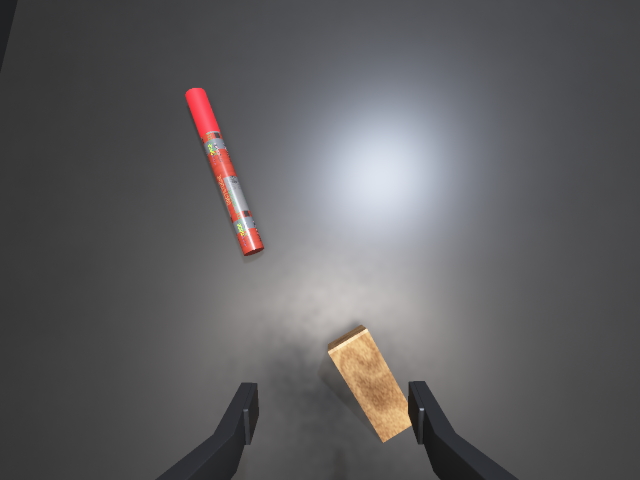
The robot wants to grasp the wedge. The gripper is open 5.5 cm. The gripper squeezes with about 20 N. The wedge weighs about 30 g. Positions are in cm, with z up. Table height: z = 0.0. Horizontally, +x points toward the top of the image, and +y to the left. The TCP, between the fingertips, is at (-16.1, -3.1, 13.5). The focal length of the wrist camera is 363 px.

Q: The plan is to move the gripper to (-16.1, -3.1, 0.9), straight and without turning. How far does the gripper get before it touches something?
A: About 10.1 cm

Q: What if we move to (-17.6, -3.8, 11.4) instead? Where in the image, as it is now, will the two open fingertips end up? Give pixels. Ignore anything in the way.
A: (283, 423) and (415, 423)

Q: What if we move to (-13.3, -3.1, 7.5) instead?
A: (281, 316) and (382, 314)

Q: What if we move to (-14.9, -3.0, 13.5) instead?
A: (255, 364) and (402, 363)

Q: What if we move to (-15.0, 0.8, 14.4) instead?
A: (143, 373) and (298, 372)

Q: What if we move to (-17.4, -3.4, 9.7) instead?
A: (279, 406) and (397, 405)

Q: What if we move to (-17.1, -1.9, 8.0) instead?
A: (256, 392) and (362, 391)

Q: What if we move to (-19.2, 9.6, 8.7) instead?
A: (20, 438) and (129, 437)

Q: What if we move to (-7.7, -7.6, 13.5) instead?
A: (375, 179) and (512, 176)
